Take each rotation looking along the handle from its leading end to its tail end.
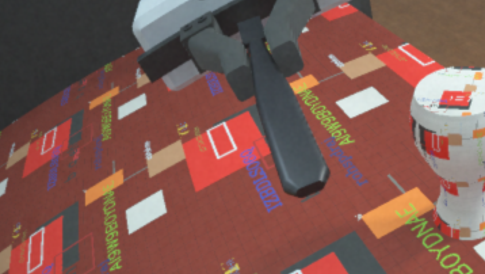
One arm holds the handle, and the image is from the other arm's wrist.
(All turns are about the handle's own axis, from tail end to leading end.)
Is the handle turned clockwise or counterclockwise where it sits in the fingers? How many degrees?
9 degrees clockwise
